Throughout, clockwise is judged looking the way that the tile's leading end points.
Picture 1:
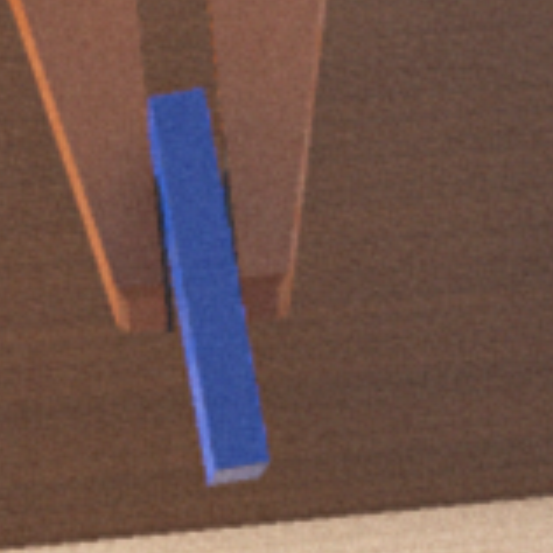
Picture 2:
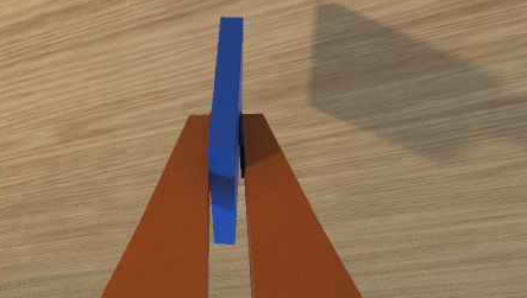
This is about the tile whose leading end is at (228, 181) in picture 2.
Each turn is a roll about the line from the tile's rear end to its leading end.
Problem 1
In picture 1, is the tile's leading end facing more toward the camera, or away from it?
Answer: Toward
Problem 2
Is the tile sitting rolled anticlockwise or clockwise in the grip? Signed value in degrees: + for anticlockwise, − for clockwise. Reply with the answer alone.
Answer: -5
